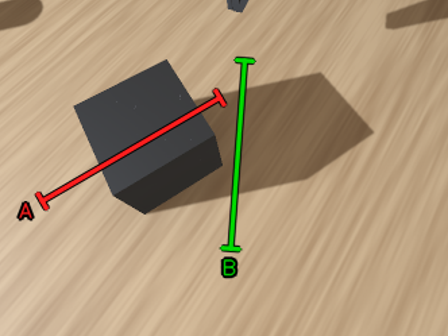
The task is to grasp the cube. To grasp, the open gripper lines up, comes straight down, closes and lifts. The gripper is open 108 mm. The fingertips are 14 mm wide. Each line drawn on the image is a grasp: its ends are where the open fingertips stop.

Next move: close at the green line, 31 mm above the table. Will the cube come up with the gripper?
No
